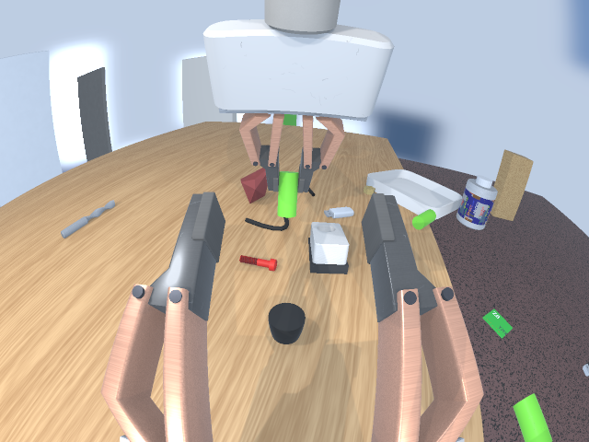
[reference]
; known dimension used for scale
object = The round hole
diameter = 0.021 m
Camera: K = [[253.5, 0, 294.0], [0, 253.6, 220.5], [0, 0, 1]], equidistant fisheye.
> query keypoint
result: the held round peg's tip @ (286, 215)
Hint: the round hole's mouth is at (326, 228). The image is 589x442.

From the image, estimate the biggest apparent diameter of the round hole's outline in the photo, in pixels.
19 px
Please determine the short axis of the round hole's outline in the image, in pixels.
7 px
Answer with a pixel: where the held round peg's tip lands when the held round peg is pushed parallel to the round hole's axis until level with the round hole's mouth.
(286, 227)
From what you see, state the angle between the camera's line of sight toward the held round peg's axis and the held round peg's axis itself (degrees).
75.9 degrees
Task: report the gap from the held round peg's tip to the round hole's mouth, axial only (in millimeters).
14.6 mm
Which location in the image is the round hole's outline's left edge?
(316, 227)
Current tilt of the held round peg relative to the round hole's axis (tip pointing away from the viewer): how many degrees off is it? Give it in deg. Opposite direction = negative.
-5.0
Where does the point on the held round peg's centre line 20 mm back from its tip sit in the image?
(287, 196)
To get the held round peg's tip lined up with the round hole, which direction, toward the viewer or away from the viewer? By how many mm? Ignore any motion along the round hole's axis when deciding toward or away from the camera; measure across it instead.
Unclear from this view: somewhere between 1.0 mm toward and 12.0 mm away. A closer look or another angle would help.
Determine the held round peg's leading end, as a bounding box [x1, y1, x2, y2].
[277, 212, 296, 217]
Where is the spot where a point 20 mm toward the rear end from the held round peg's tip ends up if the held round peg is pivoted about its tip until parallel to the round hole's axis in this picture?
(287, 197)
